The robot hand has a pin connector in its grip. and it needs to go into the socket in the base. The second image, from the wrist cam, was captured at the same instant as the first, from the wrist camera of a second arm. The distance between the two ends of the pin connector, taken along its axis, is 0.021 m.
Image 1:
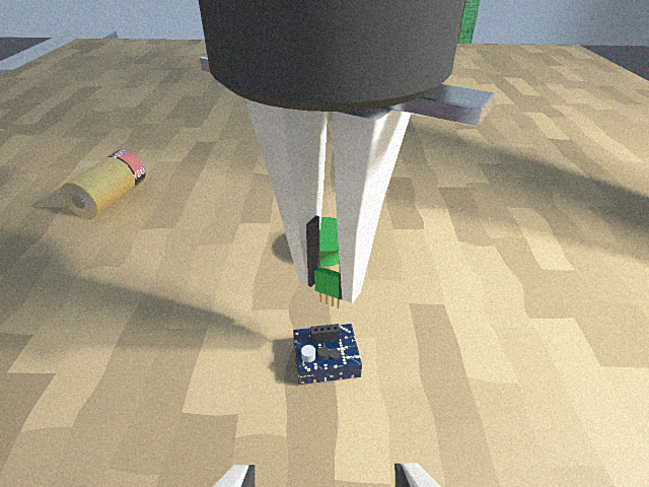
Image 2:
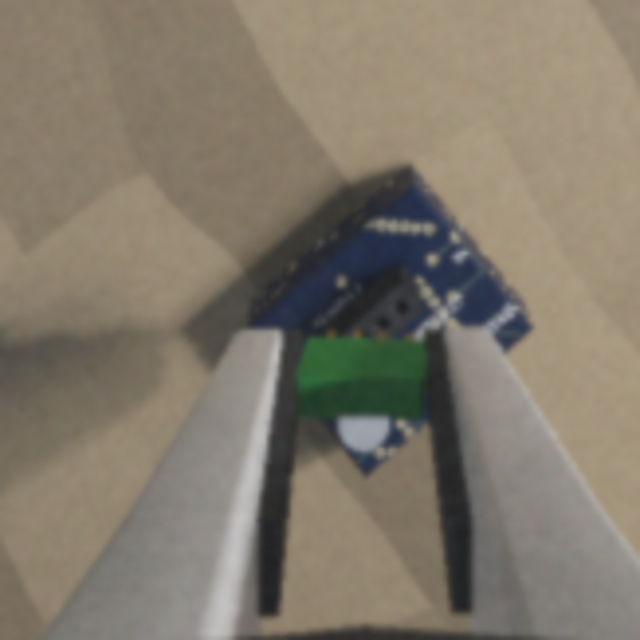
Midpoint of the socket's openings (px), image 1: (325, 328)
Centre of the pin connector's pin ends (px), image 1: (329, 304)
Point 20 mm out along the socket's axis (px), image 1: (325, 302)
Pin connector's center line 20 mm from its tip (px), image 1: (329, 273)
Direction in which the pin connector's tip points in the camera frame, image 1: [0.01, 0.86, 0.51]
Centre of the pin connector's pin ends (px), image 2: (370, 336)
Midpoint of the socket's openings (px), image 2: (372, 332)
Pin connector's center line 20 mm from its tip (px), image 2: (359, 394)
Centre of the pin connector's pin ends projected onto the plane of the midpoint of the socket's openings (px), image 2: (368, 295)
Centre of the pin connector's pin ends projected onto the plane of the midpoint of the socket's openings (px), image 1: (329, 322)

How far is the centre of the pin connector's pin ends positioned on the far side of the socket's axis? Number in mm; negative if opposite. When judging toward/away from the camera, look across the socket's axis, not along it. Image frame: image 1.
+4.8

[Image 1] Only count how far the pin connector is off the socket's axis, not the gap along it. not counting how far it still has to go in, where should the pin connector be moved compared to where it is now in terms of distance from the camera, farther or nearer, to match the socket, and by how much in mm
nearer, 4.8 mm

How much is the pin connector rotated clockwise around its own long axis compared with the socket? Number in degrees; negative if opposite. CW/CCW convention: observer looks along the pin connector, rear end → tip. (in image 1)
+39

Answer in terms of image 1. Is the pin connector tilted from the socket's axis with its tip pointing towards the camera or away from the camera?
Towards

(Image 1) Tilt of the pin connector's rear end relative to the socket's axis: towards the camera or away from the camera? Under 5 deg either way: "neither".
Away

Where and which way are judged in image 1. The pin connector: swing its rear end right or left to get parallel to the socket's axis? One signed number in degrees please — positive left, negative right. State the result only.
-2

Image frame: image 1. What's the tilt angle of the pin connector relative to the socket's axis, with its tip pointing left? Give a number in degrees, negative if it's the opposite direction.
-2

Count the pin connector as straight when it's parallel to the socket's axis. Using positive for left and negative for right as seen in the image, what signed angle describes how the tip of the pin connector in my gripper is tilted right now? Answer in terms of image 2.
-5°
